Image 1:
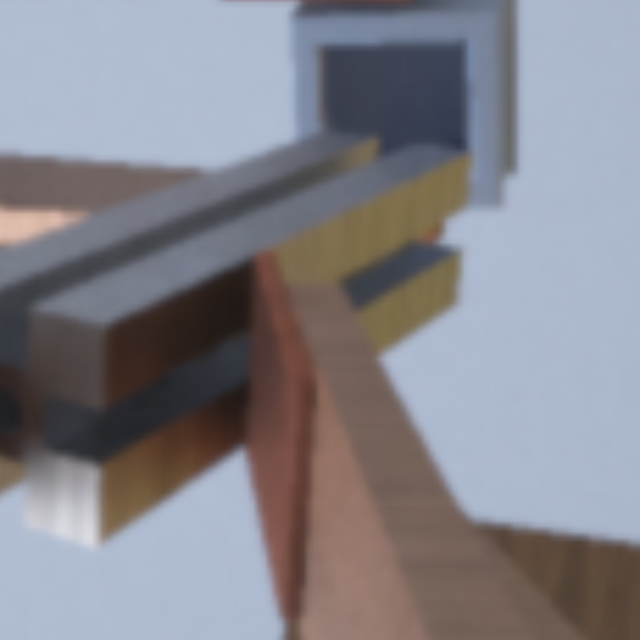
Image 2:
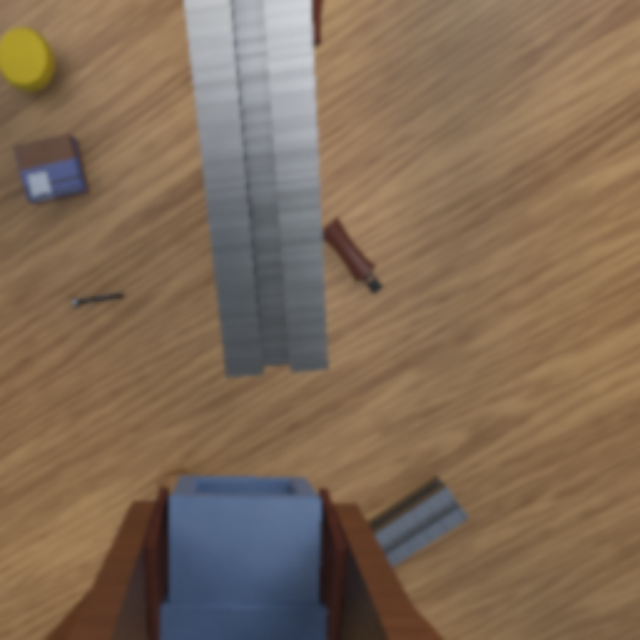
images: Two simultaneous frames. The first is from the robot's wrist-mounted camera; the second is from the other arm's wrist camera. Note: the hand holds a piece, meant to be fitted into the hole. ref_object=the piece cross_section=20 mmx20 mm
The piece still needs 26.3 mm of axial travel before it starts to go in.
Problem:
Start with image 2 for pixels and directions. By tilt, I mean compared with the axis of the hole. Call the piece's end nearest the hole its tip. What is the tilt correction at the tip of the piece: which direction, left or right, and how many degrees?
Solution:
Left, 6°
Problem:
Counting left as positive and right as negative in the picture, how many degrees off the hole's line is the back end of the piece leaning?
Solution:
6°
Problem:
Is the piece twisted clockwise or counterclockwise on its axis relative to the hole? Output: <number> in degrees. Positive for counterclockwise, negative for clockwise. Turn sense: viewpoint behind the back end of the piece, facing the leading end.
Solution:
-5
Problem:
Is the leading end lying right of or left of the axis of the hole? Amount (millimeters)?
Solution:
Right, 6.7 mm
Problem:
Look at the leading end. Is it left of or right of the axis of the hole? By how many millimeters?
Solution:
Right, 6.7 mm
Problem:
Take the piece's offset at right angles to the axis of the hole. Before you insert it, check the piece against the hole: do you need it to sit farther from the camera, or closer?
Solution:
Closer
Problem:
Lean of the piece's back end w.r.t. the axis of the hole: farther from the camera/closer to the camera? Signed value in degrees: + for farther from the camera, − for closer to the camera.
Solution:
-17
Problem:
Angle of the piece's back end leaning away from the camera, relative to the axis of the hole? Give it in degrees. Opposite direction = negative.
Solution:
-17
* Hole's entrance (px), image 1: (395, 113)
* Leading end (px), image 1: (390, 216)
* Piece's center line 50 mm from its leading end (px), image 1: (206, 308)
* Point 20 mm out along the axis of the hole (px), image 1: (381, 152)
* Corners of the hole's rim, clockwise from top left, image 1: (320, 46), (468, 41), (469, 180), (326, 182)
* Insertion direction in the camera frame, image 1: [0.31, -0.33, 0.89]
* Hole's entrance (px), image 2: (243, 485)
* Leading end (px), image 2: (277, 359)
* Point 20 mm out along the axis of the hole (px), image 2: (244, 390)
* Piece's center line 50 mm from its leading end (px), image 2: (256, 87)
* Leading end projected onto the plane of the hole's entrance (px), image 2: (275, 484)
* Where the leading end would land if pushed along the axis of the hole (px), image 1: (407, 159)
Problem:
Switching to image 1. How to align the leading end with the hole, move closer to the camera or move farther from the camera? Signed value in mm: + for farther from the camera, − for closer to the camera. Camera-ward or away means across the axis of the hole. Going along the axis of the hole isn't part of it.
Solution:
-6.0
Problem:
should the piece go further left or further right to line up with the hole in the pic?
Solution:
further left
